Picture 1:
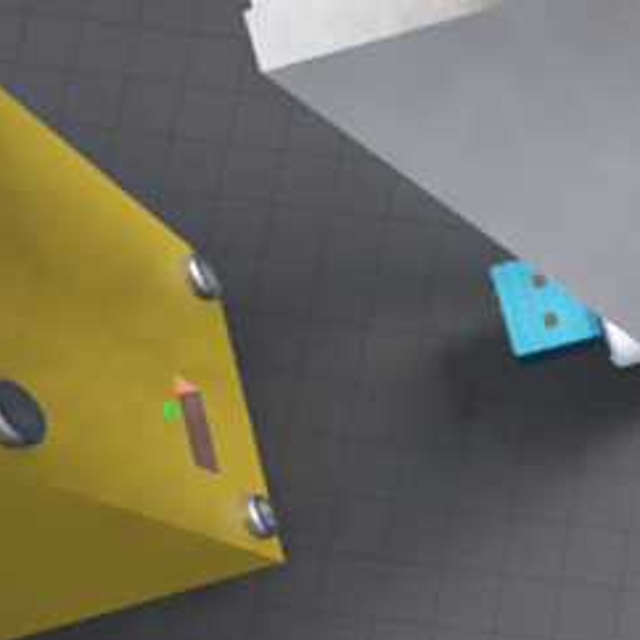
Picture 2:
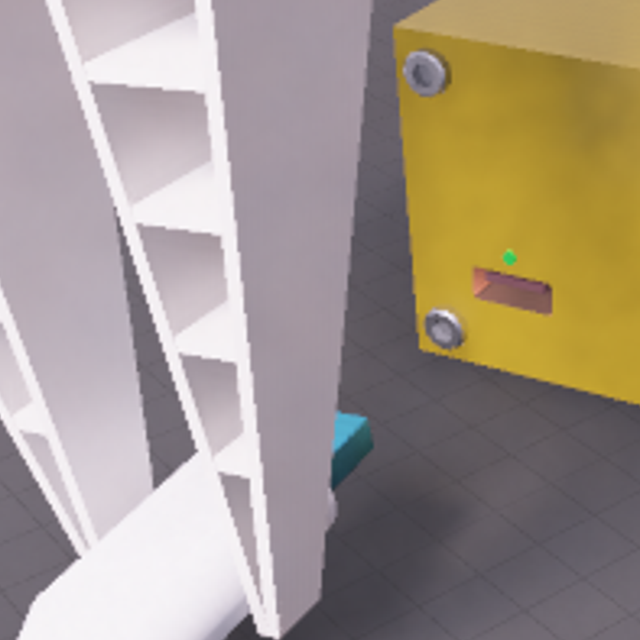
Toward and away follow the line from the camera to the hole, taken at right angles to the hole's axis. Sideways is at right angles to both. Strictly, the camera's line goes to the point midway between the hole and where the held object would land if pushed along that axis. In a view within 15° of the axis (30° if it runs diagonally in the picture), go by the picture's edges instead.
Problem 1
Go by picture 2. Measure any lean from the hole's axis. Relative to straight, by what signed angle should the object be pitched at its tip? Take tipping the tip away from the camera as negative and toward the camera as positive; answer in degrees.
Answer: -2°
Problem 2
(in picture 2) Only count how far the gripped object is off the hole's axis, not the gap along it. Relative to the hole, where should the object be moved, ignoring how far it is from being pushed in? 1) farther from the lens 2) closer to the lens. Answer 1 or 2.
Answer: 1
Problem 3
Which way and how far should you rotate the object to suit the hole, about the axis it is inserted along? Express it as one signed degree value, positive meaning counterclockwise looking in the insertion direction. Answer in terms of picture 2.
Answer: -5°
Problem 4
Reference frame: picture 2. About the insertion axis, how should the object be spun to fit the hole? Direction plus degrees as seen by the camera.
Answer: CW 5°
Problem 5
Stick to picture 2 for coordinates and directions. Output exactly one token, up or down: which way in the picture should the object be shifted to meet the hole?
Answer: down
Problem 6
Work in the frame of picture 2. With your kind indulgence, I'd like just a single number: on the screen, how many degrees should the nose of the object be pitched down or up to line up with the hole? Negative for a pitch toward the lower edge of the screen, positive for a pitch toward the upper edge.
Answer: -2°
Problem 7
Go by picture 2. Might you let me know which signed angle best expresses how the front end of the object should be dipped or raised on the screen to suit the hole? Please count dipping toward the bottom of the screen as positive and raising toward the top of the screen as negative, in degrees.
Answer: +2°
